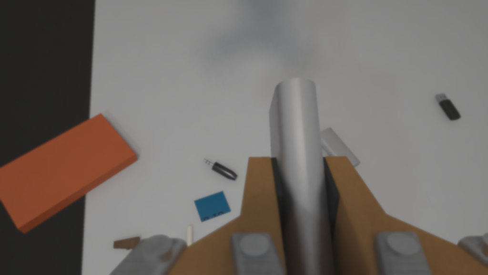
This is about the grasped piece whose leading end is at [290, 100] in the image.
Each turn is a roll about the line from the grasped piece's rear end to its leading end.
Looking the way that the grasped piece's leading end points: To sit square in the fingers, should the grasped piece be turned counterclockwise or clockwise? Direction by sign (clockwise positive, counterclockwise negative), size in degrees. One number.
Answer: -2
